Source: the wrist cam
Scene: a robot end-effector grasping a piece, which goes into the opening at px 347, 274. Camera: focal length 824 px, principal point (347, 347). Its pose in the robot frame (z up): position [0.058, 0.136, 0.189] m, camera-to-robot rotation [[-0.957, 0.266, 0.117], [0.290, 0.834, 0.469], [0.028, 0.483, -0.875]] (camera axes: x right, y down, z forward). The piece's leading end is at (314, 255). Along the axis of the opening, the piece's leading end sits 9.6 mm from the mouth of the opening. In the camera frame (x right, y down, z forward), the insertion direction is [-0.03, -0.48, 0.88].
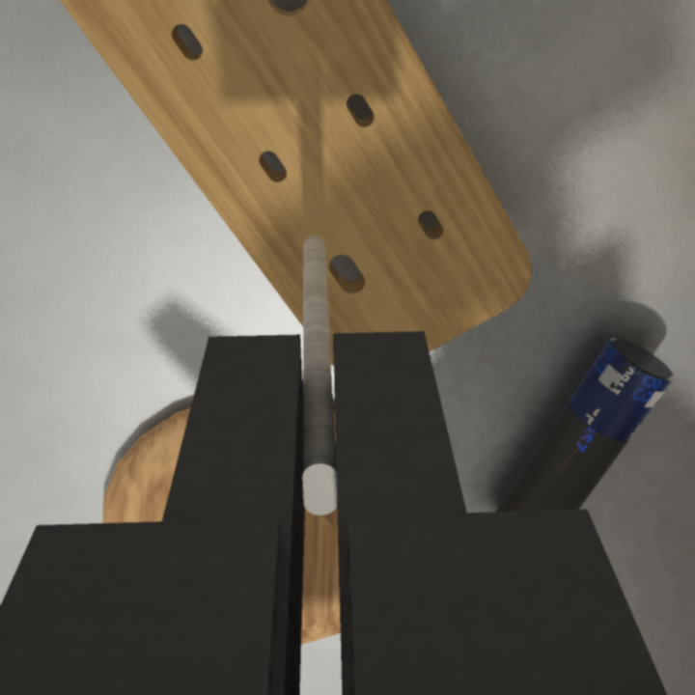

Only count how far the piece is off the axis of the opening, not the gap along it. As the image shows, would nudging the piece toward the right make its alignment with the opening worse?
No
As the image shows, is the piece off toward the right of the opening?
No
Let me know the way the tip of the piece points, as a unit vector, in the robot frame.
[0.00, -0.05, -1.00]
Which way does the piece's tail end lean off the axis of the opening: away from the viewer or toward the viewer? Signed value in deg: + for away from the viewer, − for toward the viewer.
3
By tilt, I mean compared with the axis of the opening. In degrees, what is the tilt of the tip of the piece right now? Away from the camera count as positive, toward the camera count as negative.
-3°
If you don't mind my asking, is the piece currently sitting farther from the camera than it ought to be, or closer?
closer
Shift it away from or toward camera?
Away
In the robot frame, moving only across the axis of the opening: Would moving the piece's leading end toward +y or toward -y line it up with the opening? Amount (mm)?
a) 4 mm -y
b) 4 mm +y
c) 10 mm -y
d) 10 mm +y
d
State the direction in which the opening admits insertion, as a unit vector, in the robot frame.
[0.00, 0.00, -1.00]
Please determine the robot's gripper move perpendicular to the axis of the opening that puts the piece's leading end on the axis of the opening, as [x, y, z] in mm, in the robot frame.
[-4.1, 10.0, 0.0]
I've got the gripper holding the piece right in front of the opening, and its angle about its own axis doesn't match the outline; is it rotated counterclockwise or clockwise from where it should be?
It's rotated 31° clockwise from where it should be.
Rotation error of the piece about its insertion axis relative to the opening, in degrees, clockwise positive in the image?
+31
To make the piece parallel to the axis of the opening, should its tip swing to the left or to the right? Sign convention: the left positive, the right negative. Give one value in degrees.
-1
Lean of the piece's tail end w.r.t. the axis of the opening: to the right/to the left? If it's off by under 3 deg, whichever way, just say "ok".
ok
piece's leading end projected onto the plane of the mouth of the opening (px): (315, 238)
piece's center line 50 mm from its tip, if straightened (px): (312, 385)
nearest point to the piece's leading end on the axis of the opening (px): (348, 293)
